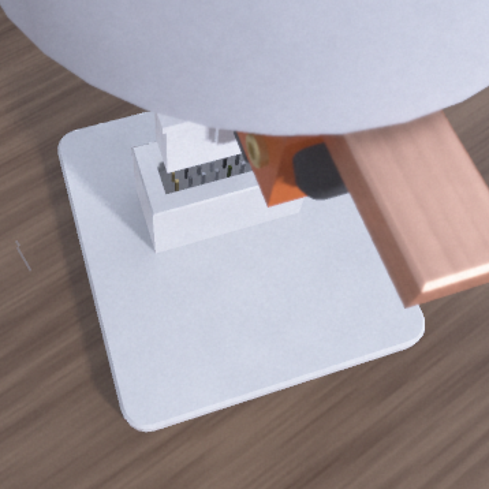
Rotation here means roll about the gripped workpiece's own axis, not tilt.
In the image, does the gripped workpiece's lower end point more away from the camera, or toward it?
away
